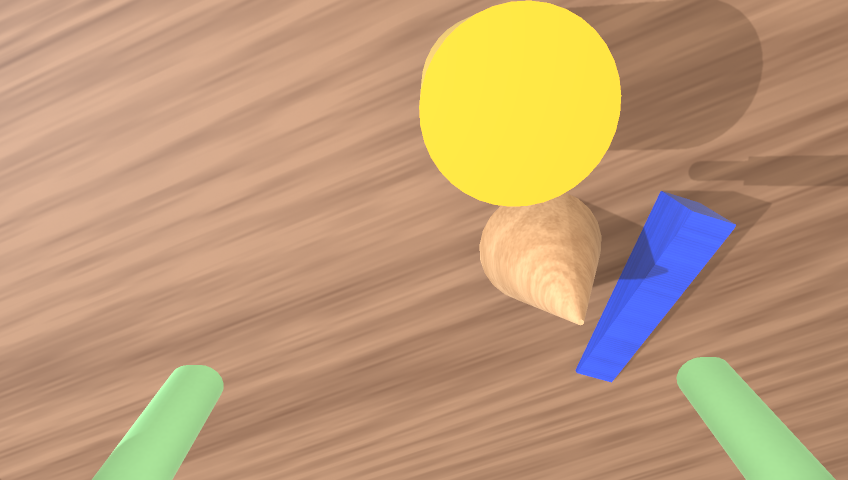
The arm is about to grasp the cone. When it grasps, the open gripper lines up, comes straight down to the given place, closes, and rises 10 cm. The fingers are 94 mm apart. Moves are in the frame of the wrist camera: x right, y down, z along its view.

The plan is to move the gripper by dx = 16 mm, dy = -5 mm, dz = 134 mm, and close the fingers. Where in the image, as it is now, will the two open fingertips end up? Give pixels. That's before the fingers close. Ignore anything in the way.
(366, 295) and (573, 292)

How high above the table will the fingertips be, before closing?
60 mm

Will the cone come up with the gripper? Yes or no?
No
